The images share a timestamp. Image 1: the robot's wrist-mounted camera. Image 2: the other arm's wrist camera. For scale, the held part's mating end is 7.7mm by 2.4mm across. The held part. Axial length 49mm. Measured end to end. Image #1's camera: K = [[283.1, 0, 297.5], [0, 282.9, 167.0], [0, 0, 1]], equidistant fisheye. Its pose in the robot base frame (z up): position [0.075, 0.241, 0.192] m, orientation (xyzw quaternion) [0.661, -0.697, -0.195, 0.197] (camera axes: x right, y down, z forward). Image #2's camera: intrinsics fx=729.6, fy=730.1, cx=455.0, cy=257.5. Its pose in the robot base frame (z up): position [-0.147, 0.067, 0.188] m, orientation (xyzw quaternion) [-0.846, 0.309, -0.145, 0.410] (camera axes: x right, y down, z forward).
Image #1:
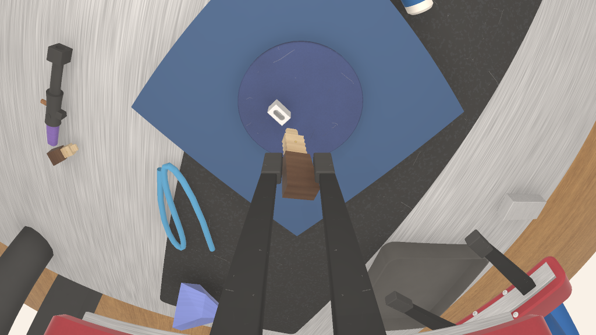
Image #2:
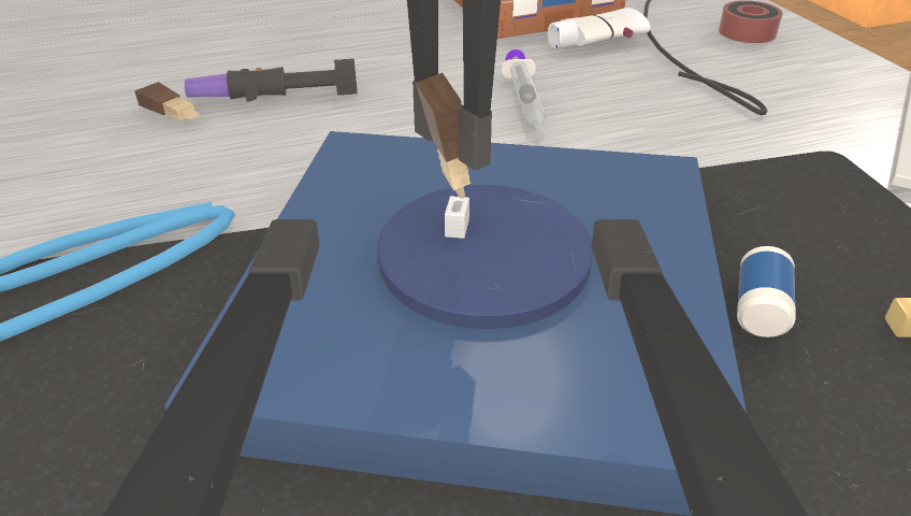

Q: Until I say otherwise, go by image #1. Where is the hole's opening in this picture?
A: (278, 115)
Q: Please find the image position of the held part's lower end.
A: (291, 129)
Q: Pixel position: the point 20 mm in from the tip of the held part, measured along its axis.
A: (294, 152)
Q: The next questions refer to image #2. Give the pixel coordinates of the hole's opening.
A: (457, 205)
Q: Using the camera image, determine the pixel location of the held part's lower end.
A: (459, 192)
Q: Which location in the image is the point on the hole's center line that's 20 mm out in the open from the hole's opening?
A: (456, 162)
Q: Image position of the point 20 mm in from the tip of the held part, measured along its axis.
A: (451, 154)
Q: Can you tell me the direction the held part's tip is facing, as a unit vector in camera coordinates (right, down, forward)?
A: [0.15, 0.61, 0.78]
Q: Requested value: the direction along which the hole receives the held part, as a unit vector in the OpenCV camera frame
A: [0.01, 0.78, 0.62]
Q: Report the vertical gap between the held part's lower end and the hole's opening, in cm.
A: 1.2
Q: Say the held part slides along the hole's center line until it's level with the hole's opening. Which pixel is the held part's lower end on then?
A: (459, 218)
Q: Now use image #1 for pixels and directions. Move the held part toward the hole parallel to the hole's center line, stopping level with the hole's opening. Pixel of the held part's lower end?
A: (291, 122)
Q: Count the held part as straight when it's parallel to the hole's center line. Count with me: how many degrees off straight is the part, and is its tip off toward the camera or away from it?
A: 14 degrees, toward the camera.
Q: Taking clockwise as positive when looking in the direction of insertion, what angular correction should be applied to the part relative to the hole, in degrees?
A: 30°
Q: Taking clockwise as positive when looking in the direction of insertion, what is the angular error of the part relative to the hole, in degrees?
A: -30°
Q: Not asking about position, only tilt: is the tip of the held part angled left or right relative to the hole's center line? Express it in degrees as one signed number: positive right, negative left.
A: -7
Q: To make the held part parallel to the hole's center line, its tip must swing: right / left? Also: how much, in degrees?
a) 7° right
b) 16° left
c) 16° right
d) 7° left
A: a
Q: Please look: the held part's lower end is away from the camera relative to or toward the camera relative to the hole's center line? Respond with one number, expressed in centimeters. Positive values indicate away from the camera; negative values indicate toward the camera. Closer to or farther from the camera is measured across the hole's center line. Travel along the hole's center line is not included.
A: 0.4
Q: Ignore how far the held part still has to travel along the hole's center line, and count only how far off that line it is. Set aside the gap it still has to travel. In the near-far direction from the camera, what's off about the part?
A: It's too far from the camera.
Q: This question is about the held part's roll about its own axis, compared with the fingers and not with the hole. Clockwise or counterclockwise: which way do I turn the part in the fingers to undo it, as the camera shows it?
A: counterclockwise
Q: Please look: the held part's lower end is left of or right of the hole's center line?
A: Right
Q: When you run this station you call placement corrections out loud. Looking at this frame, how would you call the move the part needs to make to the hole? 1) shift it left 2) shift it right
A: 1
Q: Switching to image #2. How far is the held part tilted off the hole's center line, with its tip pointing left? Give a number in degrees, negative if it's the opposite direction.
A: -8
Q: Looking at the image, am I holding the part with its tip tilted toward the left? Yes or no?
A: No
